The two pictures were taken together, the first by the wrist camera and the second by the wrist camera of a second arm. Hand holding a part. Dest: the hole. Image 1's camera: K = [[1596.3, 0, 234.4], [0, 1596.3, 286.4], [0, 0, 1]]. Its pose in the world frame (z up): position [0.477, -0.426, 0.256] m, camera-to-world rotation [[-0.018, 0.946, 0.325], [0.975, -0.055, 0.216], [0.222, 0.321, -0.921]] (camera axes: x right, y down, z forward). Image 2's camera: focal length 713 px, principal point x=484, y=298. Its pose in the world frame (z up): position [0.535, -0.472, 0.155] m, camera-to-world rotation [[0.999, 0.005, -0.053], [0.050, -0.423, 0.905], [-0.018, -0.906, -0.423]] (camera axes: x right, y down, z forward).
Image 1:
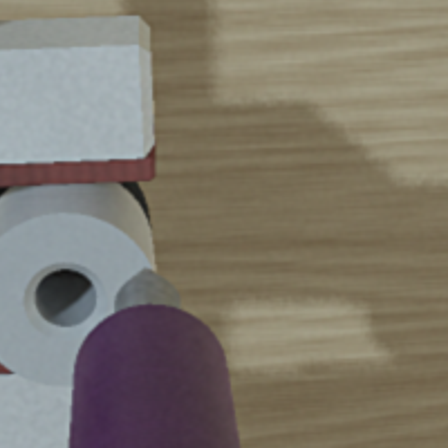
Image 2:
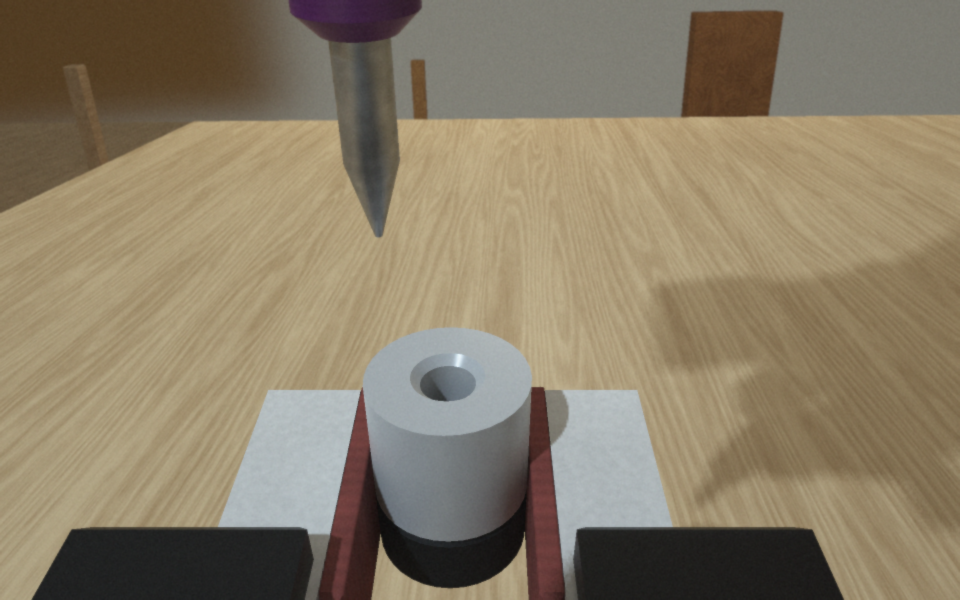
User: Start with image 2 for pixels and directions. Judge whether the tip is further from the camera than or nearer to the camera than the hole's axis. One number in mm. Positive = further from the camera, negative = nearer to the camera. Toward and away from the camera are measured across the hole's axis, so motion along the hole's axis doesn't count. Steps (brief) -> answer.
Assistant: Image 2: tip at x=378, y=235, hole at x=447, y=376
Image 1: tip at x=146, y=272, hole at x=65, y=301
Let g be the gap along the axis, d the offset away from image 2's camera, and s the offset to the right in image 2
s ≈ -6.1 mm
In image 2 it looks 14.6 mm out along the axis: 0.77 g + 0.63 d + 0.03 s = 14.6
In image 1 it looks 6.7 mm across the axis (right is positive): 0.98 d + 0.22 s = 6.7
Solving: g = 12.5 mm, d = 8.2 mm
Answer: 8.2
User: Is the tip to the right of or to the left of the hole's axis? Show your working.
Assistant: Tip at x=378, y=235, hole at x=447, y=376
Gap along the axis ≈ 12.4 mm
Pushed straight in, it lands at x=387, y=333
Its miss has a component of 56.9 px to the left
Scale that way ≈ 9.36 px/mm
Offset = 56.9 / 9.36 = 6.1 mm
Answer: Left
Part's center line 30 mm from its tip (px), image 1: x=153, y=423
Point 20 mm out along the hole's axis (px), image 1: x=61, y=389
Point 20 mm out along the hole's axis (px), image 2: x=441, y=198
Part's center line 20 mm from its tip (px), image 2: x=359, y=32
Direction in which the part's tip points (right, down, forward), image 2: [0.00, 0.83, 0.56]
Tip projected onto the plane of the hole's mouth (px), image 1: x=142, y=226
